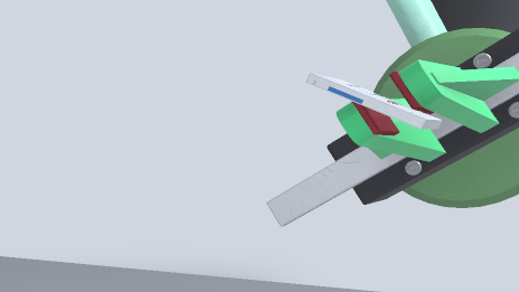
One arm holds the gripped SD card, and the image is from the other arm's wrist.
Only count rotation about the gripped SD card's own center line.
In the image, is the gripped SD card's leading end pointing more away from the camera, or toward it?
toward

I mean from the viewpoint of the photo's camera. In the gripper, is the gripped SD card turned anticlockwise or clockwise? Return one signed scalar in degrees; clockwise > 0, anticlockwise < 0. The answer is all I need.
-32

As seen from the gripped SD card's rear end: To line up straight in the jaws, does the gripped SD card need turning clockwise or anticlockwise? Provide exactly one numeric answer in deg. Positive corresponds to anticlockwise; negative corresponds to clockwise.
32

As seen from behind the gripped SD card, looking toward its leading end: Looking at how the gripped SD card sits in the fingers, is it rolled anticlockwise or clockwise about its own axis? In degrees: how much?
clockwise, 32°
